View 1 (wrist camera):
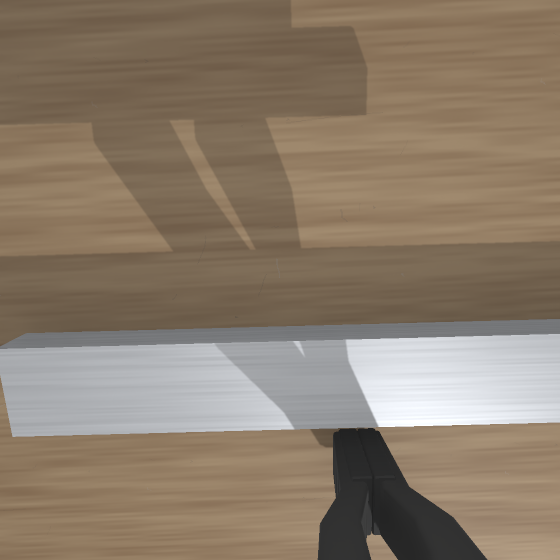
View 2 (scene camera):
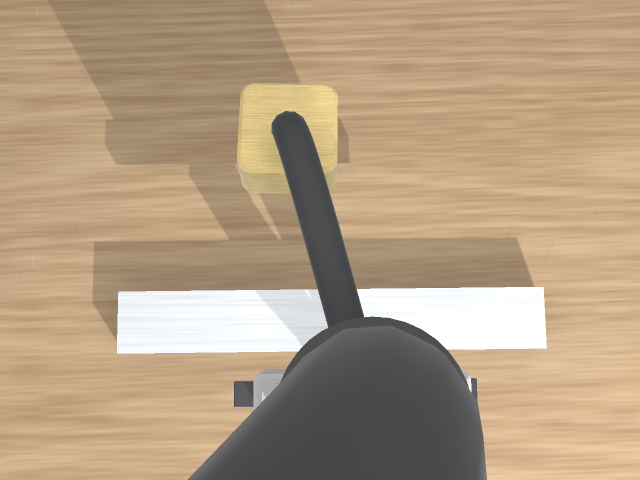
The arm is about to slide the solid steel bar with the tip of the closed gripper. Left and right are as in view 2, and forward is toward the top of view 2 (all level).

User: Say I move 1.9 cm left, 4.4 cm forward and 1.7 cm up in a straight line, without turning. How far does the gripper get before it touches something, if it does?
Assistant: About 0.9 cm
